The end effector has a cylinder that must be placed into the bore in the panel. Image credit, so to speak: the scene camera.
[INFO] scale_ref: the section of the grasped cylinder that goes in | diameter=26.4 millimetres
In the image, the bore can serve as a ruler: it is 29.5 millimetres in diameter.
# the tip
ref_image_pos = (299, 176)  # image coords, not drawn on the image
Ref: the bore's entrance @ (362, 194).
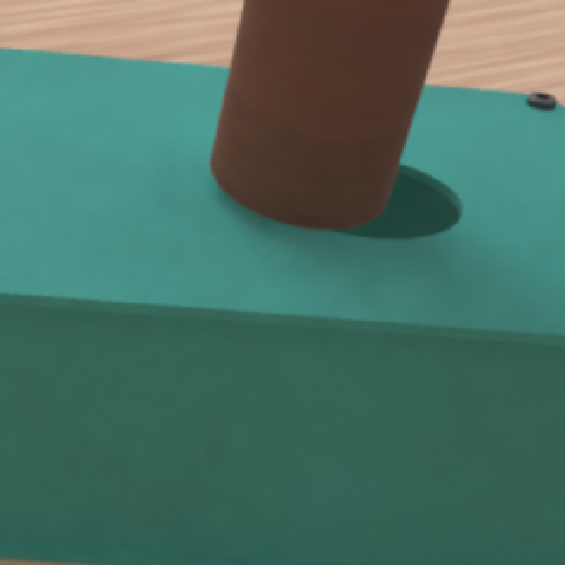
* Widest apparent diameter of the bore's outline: 202 px
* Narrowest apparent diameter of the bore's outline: 81 px
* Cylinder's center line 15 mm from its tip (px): (324, 83)
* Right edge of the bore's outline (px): (462, 210)
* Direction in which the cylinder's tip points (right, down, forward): [-0.16, 0.71, 0.69]
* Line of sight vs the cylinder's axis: 60°
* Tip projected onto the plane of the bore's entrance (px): (297, 191)
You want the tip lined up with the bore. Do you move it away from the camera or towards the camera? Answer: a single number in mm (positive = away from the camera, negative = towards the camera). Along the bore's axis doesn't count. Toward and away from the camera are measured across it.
3
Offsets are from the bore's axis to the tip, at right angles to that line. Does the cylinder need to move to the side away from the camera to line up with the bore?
Yes
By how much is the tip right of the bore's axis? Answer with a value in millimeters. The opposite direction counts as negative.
-9
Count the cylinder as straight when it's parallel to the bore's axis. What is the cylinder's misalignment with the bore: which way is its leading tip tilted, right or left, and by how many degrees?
Left, 5 degrees
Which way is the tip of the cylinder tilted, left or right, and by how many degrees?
Left, 5 degrees
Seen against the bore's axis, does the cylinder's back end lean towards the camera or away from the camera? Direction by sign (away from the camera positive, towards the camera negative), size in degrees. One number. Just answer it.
-7
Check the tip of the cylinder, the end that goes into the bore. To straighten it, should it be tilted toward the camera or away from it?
Toward the camera
